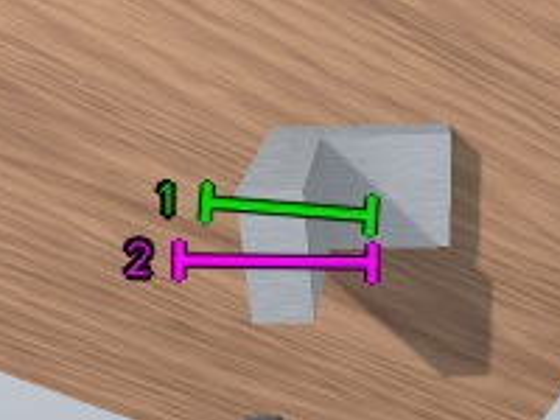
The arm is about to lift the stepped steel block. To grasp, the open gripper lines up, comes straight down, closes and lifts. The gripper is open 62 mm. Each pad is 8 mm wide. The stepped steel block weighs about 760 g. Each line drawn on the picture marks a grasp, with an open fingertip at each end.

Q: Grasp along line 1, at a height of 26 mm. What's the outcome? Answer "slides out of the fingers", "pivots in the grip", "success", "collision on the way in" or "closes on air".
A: success
